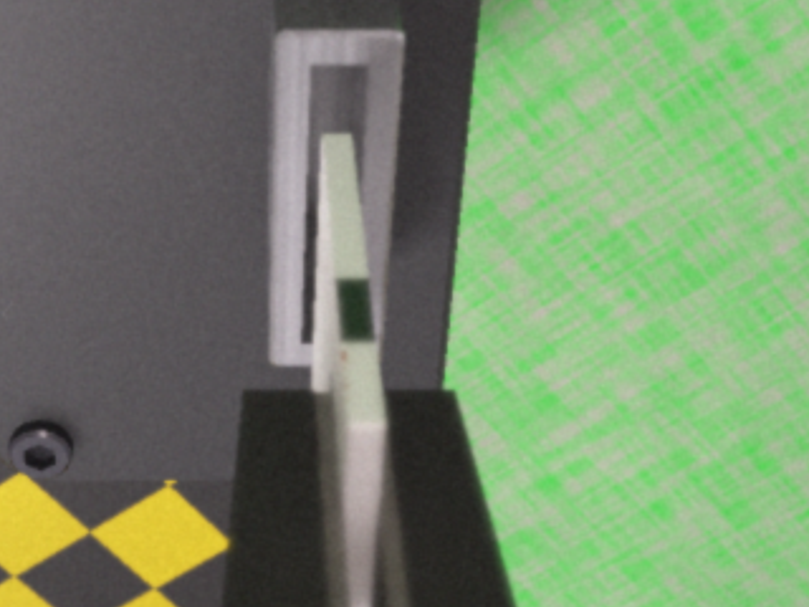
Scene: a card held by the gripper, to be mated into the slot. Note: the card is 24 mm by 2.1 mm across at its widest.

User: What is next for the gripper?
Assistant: It's lined up and straight, so slide it straight in.
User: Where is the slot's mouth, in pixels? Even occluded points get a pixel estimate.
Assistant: (332, 212)
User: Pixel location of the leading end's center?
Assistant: (330, 268)
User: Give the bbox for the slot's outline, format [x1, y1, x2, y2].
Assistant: [300, 64, 368, 344]
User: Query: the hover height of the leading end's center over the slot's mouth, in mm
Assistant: 6.5
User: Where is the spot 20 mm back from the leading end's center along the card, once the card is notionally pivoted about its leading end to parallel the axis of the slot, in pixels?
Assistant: (345, 442)
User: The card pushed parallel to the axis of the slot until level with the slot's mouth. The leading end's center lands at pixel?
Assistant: (326, 221)
